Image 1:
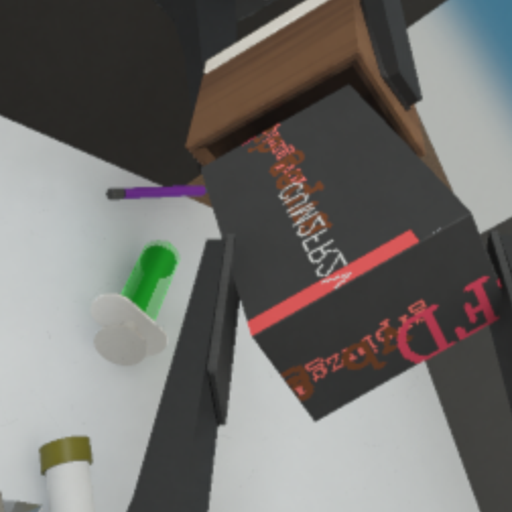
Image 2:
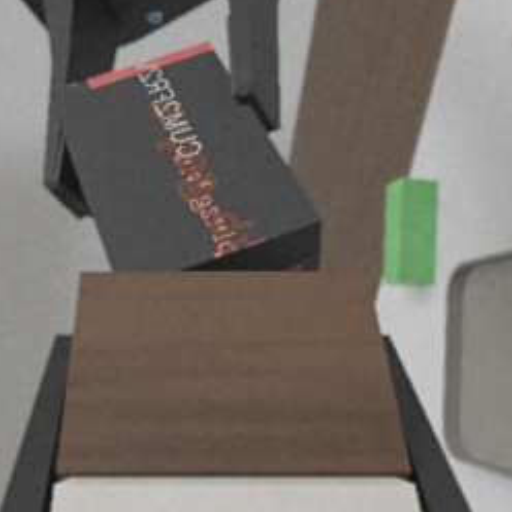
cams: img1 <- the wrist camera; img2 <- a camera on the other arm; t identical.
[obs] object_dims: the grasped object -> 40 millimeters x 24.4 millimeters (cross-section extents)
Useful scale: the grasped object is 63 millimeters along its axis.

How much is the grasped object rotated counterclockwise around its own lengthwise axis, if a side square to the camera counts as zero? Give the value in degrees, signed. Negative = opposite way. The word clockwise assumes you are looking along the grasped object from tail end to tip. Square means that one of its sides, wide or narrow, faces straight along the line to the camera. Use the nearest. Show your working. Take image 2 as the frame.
Across its tip, its midline runs from (131, 327) to (320, 260)
Square to the camera, that would run from (136, 336) to (319, 250)
So it's rolled about 10° counterclockwise
So: 10
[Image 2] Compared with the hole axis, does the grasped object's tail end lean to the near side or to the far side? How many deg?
1 degree to the near side
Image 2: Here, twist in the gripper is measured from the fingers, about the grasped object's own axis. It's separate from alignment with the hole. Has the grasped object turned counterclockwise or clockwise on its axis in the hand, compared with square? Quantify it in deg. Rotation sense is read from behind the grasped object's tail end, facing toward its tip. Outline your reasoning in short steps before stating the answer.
Across its tip, its midline runs from (131, 327) to (320, 260)
Square in the fingers, that would run from (147, 346) to (313, 237)
So it's rolled about 24° counterclockwise
So: 24 degrees counterclockwise
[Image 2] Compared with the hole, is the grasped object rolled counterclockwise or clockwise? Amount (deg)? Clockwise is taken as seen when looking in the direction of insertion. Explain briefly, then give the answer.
Across its tip, its midline runs from (131, 327) to (320, 260)
Matched to the hole, that would run from (130, 319) to (319, 269)
So it's rolled about 8° clockwise
So: 8 degrees clockwise
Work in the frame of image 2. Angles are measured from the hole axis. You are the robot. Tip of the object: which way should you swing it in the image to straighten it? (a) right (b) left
b
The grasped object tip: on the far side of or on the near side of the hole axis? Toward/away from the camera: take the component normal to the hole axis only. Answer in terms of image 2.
Near side
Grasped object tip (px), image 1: (296, 165)
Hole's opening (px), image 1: (306, 151)
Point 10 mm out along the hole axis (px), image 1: (306, 175)
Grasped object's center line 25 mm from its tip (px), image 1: (325, 214)
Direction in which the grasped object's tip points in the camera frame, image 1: [-0.27, -0.47, 0.84]
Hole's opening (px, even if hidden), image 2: (219, 327)
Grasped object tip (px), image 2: (227, 294)
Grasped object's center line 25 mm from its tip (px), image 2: (187, 209)
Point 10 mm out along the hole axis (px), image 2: (218, 287)
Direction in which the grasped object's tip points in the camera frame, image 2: [0.31, 0.75, -0.58]
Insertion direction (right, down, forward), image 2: [0.00, 0.79, -0.61]
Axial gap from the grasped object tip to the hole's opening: 6.8 mm
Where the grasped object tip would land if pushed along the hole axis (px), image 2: (228, 322)
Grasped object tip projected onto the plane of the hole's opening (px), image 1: (297, 149)
